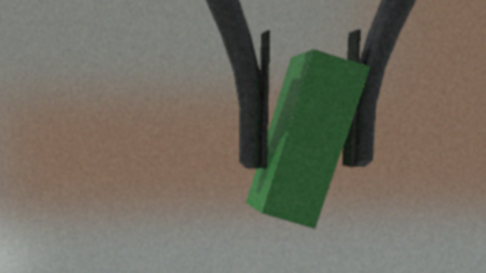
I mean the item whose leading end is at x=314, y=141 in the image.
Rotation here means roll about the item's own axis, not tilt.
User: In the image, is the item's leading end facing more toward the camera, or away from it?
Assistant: toward

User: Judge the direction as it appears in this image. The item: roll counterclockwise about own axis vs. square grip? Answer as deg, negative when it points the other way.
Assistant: -17.0
